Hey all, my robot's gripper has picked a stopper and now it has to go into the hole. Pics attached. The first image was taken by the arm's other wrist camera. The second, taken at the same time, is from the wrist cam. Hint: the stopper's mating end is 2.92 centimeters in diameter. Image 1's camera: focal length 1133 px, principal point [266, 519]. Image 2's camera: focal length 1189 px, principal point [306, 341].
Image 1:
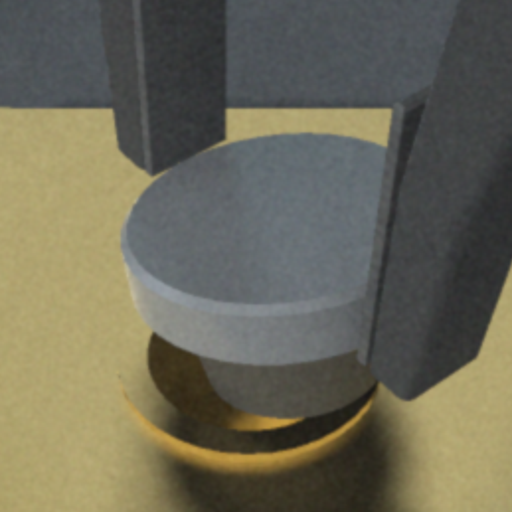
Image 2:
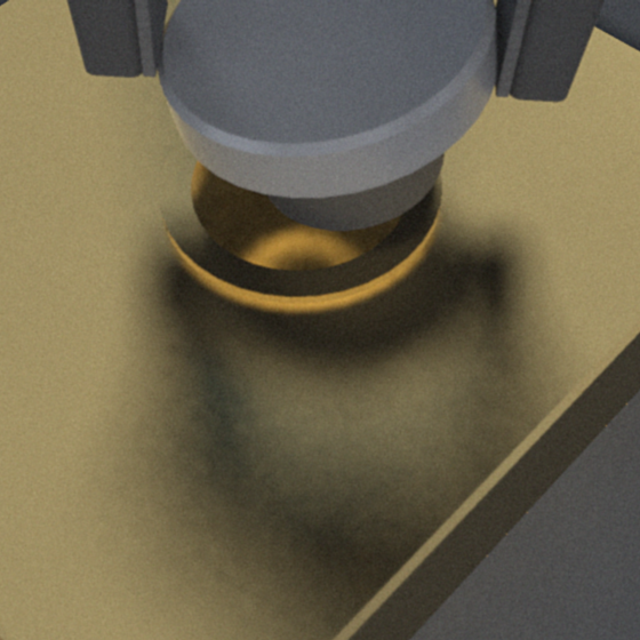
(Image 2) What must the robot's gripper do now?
Tilt the stopper's rear end 9° right, pivoting on its bottom. Move the stopper 7.0 mm left and 2.1 mm closer to the camera. Then slide it straight in.
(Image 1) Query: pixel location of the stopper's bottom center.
[295, 359]
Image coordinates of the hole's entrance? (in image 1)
[250, 351]
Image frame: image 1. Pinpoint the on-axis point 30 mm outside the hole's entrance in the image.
[246, 177]
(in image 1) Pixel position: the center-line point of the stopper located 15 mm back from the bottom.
[286, 269]
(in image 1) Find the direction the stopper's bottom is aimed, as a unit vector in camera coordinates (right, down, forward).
[0.10, 0.68, 0.72]
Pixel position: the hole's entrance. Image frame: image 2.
[300, 182]
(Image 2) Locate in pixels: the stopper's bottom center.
[351, 158]
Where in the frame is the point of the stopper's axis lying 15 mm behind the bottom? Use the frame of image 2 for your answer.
[333, 76]
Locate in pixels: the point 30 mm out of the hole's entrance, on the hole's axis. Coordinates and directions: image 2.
[291, 7]
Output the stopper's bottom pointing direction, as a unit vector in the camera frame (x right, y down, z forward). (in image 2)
[0.19, 0.56, 0.81]
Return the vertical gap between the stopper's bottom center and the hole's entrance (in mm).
2.1
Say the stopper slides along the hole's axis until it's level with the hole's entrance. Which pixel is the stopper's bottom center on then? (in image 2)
[351, 169]
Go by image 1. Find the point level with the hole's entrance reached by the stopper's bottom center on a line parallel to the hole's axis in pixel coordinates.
[295, 369]
